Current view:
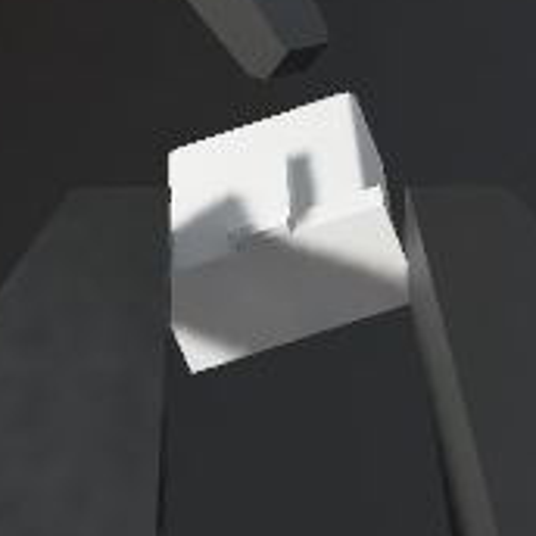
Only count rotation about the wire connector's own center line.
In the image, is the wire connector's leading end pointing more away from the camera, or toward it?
away
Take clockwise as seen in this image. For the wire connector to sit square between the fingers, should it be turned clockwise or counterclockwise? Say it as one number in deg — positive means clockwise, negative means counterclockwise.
21
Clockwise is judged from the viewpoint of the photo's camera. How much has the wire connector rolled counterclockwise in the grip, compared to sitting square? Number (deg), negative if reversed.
21
